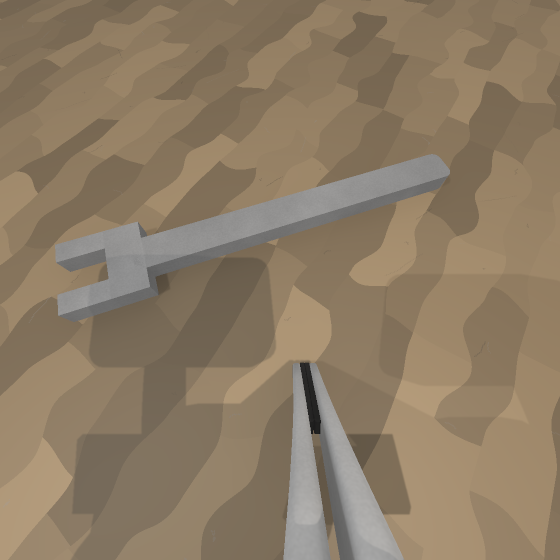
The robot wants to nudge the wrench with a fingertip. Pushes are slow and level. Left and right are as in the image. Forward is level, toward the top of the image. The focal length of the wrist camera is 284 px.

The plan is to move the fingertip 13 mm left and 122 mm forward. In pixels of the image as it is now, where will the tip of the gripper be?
(275, 154)

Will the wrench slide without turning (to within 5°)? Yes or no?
No

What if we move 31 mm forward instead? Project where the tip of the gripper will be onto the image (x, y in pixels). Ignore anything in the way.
(302, 298)
